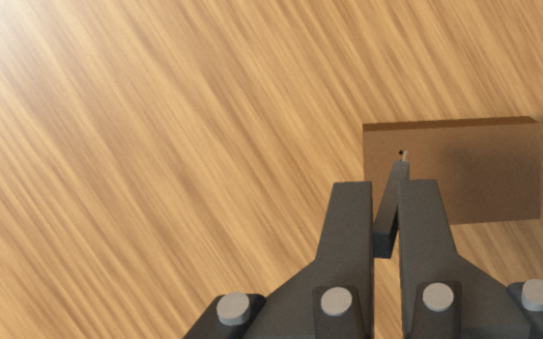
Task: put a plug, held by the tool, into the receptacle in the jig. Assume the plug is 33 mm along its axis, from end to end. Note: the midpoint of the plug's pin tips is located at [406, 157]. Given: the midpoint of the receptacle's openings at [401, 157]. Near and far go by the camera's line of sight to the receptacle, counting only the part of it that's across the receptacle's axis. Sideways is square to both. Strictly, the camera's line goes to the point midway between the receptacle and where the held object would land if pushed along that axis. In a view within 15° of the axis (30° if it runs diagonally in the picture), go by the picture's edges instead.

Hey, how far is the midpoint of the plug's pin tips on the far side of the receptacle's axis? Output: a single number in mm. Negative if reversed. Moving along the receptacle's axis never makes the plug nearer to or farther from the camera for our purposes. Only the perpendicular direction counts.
-3.0
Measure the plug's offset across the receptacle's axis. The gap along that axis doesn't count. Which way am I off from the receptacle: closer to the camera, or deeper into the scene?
Closer to the camera.
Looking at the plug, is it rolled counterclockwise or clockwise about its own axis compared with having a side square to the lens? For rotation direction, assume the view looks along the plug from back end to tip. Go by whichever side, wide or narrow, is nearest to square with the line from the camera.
counterclockwise
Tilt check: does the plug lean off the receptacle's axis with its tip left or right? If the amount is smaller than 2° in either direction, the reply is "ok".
right
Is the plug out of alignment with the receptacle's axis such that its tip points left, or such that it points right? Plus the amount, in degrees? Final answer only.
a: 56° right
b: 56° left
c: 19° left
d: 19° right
d
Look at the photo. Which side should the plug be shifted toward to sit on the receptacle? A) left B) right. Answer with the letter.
A
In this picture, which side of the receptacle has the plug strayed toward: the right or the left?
It has strayed toward the right.
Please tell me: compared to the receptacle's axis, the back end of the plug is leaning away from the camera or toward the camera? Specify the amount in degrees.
away, 8°
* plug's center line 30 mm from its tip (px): [384, 234]
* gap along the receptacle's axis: 11.2 mm
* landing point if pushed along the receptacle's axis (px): [401, 145]
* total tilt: 20°
